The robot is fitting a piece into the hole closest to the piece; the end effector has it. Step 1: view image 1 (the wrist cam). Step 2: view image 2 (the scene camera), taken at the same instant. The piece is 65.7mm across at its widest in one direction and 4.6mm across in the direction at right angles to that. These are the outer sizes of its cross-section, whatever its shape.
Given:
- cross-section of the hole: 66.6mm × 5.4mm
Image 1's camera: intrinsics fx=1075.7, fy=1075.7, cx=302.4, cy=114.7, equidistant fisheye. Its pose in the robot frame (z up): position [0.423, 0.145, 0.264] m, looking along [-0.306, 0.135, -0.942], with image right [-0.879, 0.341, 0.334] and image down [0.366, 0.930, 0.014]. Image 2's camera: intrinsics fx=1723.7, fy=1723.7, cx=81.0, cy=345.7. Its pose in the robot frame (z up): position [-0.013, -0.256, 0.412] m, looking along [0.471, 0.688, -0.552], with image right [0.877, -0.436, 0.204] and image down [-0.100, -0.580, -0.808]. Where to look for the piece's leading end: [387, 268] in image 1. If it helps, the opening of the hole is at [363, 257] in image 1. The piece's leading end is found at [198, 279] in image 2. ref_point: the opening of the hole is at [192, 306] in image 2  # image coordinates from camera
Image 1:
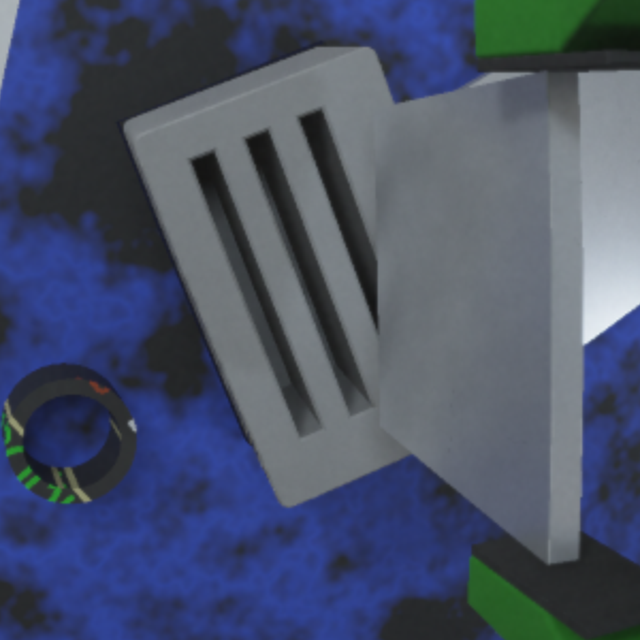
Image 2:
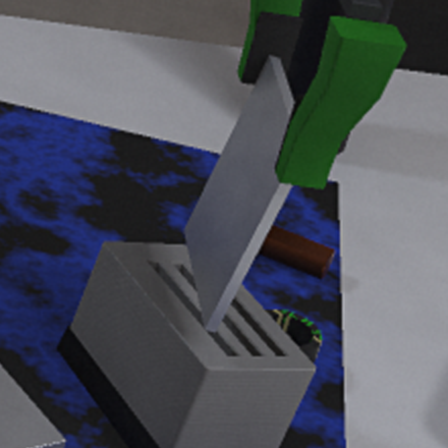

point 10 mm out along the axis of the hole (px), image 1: [376, 266]
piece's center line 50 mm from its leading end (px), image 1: [472, 295]
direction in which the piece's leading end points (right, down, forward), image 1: [-0.20, 0.05, 0.98]
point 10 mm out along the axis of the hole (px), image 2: [200, 285]
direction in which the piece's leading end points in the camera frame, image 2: [-0.35, 0.74, 0.57]
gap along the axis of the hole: 12.3 mm
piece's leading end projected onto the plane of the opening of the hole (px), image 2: [188, 305]
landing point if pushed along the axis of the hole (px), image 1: [371, 257]

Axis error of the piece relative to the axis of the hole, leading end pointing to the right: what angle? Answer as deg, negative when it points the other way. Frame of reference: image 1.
1

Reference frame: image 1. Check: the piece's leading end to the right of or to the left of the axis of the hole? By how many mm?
right, 1.7 mm

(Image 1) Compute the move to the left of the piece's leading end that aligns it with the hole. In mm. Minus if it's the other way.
1.7

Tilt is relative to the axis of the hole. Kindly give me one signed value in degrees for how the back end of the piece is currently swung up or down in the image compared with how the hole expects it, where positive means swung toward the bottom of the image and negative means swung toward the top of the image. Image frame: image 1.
-7°

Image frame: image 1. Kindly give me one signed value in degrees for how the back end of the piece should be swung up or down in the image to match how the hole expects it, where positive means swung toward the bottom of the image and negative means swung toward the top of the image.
+7°

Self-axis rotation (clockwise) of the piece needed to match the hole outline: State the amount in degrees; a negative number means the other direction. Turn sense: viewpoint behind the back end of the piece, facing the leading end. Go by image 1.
-21
